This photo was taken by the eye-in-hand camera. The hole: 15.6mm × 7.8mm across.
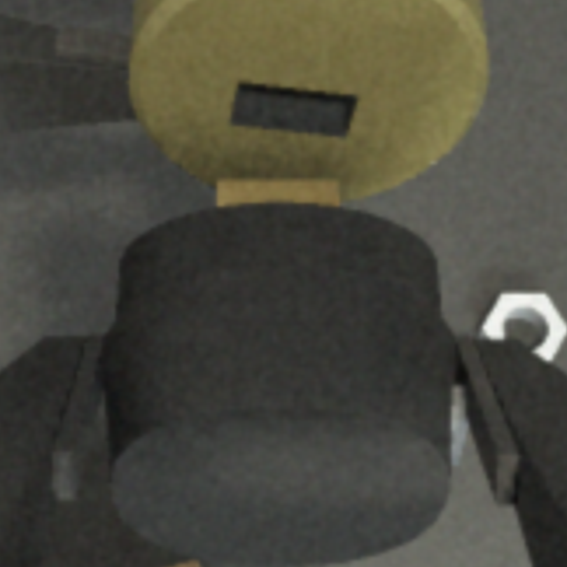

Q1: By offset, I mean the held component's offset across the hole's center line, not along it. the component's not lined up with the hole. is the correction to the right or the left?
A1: to the right
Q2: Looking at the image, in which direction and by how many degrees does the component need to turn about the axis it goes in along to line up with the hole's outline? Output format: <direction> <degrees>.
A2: clockwise 9
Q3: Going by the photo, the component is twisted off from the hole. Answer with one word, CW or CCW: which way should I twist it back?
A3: CW
